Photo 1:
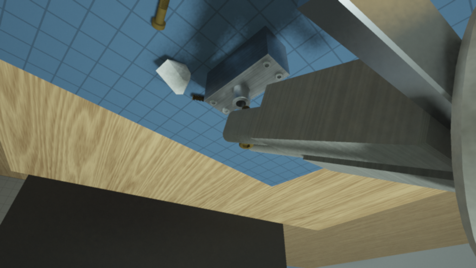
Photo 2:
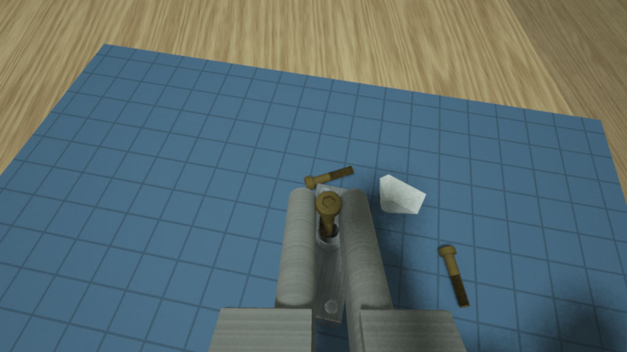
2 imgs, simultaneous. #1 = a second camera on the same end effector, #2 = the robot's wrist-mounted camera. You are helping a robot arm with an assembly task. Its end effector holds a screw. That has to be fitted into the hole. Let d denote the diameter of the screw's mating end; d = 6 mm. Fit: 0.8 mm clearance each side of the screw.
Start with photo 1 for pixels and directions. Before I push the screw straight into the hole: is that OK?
Not yet. Move the screw 3.7 mm left and 0.6 mm to the far side. Then guide it straight in.
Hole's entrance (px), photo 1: [240, 103]
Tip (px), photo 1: [246, 108]
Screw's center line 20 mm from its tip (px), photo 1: [246, 130]
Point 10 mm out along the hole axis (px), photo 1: [240, 114]
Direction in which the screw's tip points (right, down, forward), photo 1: [0.01, -0.81, 0.59]
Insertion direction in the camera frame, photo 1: [0.01, -0.81, 0.59]
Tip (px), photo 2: [325, 232]
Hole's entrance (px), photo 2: [330, 230]
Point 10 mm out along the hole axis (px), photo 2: [332, 222]
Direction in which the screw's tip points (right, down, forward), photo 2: [-0.02, 0.50, 0.87]
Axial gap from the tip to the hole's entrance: 4.8 mm
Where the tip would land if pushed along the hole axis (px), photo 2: [324, 235]
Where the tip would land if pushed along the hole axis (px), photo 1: [246, 103]

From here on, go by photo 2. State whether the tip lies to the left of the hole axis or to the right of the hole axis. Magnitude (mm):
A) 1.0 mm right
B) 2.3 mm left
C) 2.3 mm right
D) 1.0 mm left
B

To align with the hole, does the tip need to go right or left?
Right
